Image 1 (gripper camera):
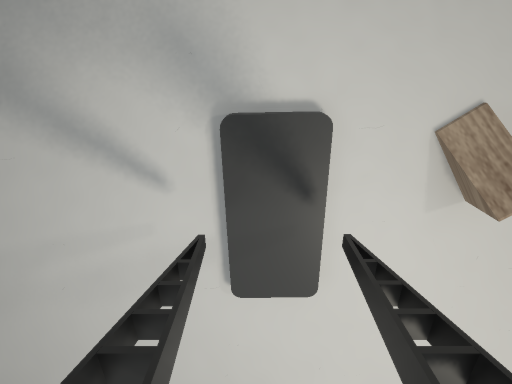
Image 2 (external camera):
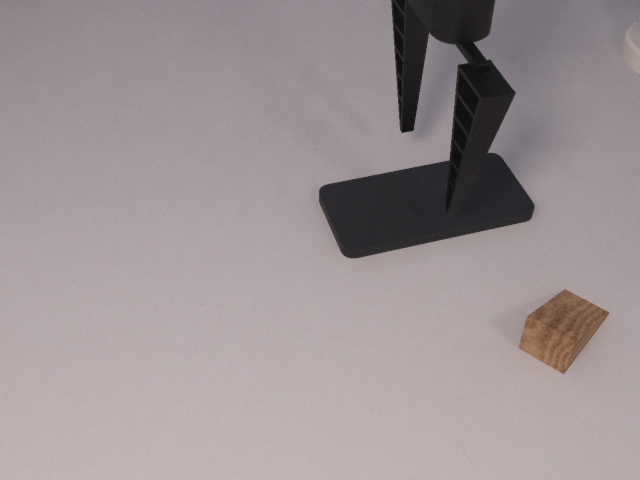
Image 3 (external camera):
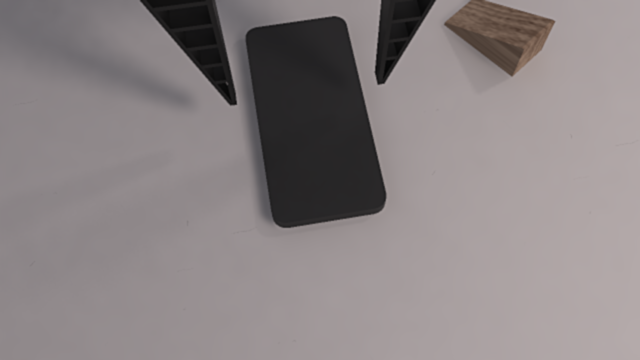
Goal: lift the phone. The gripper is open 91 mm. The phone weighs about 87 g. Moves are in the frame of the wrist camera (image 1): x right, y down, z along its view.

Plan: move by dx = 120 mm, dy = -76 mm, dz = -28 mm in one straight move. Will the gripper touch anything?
No.
